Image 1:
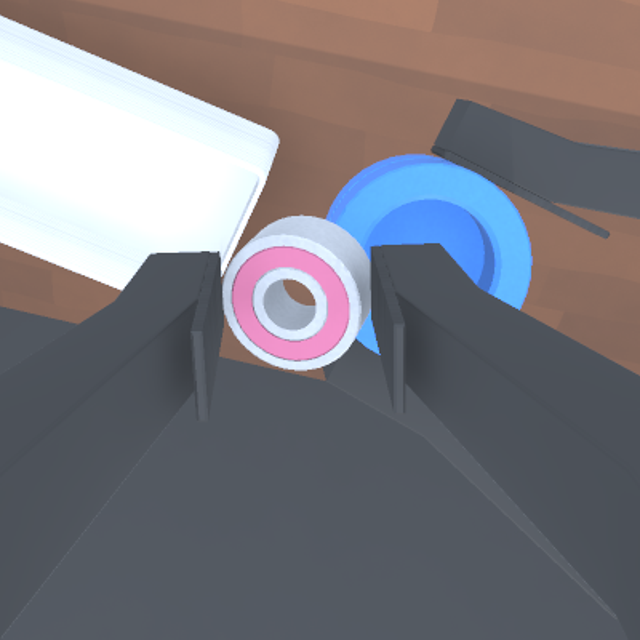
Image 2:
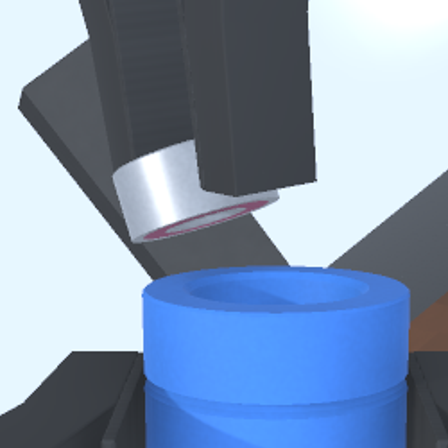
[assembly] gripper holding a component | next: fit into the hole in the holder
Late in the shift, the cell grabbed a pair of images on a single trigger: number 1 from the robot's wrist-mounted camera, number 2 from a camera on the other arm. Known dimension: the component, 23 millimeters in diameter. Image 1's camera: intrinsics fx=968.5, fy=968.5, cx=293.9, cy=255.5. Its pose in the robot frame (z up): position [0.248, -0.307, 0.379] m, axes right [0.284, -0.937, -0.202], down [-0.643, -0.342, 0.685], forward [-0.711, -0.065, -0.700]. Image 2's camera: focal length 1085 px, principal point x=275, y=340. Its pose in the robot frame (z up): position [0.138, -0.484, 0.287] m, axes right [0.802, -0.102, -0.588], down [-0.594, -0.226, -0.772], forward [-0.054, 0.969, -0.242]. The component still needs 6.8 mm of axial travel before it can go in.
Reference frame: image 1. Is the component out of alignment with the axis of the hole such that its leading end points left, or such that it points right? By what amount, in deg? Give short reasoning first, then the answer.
Leading end at x=307, y=281
10 mm back along its center line: x=289, y=304
If it were straight, that would be at x=308, y=294
The difference has a component of 18.9 px left
At about 6.37 px/mm, that's 18.9 / 6.37 = 3.0 mm
Its rear end leans asin(3.0 / 10) = 17° that way, so its leading end points right
=> right, 17°
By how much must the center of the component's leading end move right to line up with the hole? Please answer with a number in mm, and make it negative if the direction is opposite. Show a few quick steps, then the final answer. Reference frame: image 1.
Leading end at x=307, y=281, hole at x=429, y=266
Gap along the axis ≈ 6.8 mm
Pushed straight in, it lands at x=306, y=273
Its miss has a component of 121.9 px left
Scale that way ≈ 5.76 px/mm
Offset = 121.9 / 5.76 = 21.2 mm
=> 21.2
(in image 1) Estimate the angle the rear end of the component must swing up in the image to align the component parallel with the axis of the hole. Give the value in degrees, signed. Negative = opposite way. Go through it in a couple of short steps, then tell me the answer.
Leading end at x=307, y=281
10 mm back along its center line: x=289, y=304
If it were straight, that would be at x=308, y=294
The difference has a component of 10.8 px down in the image
At about 6.23 px/mm, that's 10.8 / 6.23 = 1.7 mm
Its rear end leans asin(1.7 / 10) = 10° that way, so its leading end points up in the image
=> 10
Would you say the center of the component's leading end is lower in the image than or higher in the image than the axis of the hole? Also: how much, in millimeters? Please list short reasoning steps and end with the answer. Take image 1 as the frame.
Leading end at x=307, y=281, hole at x=429, y=266
Gap along the axis ≈ 6.8 mm
Pushed straight in, it lands at x=306, y=273
Its miss has a component of 7.0 px down in the image
Scale that way ≈ 5.67 px/mm
Offset = 7.0 / 5.67 = 1.2 mm
=> lower, 1.2 mm
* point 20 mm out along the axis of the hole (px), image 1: x=447, y=290
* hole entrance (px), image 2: x=275, y=286
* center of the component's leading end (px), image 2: x=206, y=220
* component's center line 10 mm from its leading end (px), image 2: x=186, y=155
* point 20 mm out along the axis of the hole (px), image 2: x=275, y=135
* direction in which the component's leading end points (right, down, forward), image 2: [0.29, 0.96, 0.03]
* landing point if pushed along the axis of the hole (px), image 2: x=206, y=264
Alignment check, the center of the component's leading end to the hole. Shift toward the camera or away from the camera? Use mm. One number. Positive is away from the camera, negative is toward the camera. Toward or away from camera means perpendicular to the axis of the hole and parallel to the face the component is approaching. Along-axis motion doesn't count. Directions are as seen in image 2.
-18.8
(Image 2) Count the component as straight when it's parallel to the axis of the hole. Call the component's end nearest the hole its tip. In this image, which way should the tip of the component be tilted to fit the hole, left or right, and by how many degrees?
Left, 16 degrees
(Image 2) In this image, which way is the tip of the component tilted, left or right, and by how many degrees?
Right, 16 degrees
